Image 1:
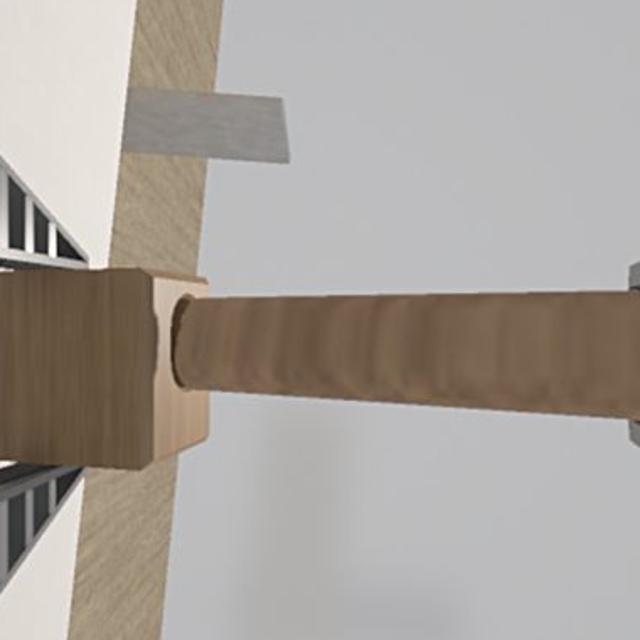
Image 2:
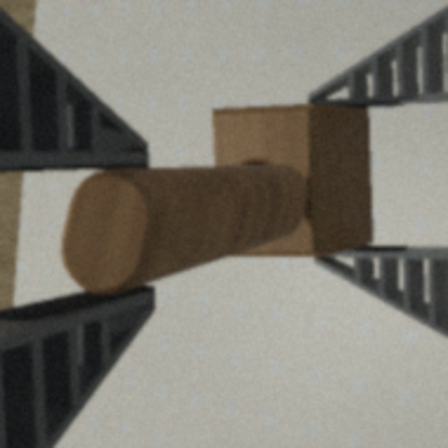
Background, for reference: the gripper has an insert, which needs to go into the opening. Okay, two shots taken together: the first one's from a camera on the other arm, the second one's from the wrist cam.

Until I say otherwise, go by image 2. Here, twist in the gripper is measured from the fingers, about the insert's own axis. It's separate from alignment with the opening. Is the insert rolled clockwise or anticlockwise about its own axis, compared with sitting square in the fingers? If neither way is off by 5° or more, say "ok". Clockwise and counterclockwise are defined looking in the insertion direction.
Clockwise
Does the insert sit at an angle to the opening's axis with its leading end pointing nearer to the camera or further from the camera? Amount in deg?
Further, 11.9°
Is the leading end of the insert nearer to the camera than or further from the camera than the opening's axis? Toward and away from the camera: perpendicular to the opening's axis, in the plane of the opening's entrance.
Nearer
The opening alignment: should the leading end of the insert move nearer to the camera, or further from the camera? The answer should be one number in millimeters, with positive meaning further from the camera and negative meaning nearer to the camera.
+9.8
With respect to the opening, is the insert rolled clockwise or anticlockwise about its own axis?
Clockwise
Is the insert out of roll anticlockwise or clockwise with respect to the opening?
Clockwise
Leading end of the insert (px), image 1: (195, 343)
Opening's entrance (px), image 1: (188, 342)
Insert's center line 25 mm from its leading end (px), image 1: (304, 346)
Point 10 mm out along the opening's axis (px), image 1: (229, 343)
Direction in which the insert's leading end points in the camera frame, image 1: [-0.89, 0.00, 0.46]
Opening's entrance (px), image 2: (257, 199)
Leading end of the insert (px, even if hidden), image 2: (279, 201)
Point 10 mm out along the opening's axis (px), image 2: (237, 201)
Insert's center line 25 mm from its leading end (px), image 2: (247, 207)
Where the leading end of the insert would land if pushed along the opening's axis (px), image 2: (291, 199)
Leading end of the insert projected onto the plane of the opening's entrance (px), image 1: (167, 343)
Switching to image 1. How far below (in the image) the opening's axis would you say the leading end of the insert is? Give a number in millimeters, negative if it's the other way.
+0.1
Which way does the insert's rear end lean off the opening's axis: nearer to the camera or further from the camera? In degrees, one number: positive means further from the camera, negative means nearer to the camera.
-11.9
